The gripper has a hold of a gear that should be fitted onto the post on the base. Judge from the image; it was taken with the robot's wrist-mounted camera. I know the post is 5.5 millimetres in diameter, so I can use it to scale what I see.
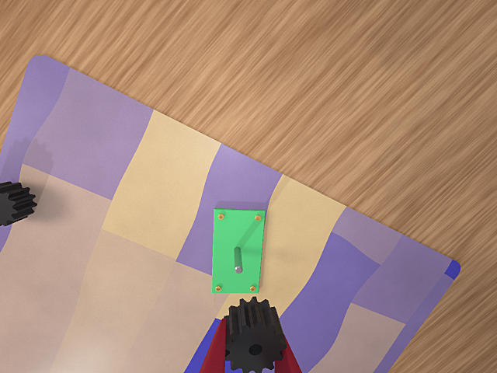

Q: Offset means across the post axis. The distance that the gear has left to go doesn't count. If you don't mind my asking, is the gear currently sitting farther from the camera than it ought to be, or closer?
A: farther
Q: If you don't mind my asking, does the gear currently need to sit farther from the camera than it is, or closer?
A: closer
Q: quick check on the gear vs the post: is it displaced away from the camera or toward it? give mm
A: away from the camera, 1 mm
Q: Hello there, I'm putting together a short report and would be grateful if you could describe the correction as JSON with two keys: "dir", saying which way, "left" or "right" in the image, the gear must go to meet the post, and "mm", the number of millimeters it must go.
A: {"dir": "left", "mm": 4}
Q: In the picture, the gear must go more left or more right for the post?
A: More left
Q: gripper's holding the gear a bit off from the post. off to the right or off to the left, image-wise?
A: to the right
